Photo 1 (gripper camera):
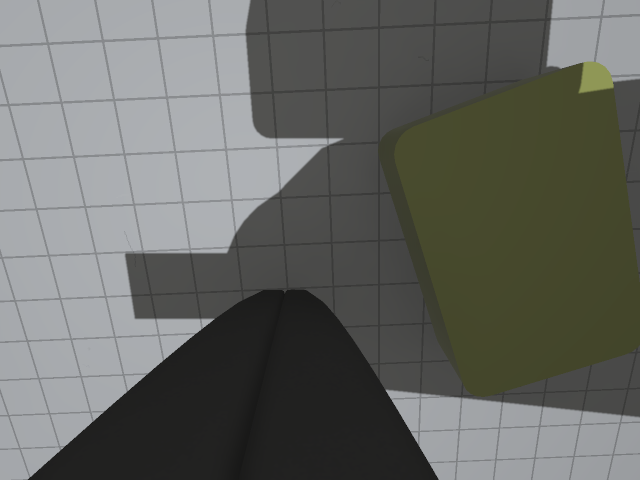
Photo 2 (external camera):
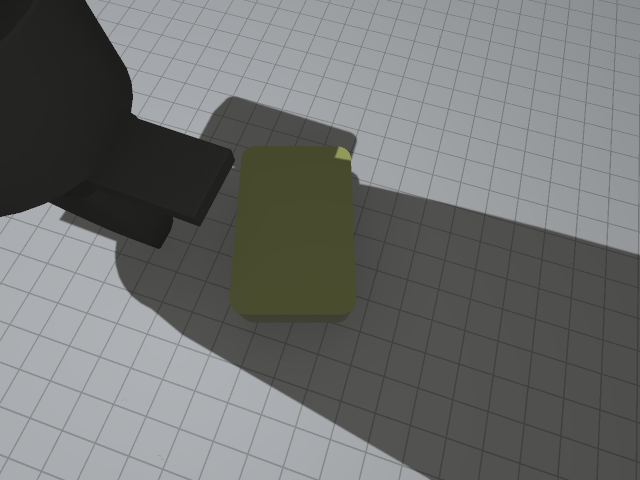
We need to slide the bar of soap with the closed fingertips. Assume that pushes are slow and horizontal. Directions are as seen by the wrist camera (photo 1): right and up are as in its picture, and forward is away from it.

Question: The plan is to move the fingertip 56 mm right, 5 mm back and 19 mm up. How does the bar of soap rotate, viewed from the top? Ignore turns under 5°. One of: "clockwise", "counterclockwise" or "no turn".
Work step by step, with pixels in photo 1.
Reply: The push goes from (285, 305) to (469, 244).
In photo 1, it goes mostly right.
The center of mass is at (506, 238). Projected to the push's height, it's at (497, 234).
The push's line passes through the center of mass.
Pushing right, through the center of mass, slides it with almost no turn.
Answer: no turn

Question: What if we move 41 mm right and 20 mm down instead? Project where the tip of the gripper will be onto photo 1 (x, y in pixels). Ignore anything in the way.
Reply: (415, 367)

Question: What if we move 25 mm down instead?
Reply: (285, 384)
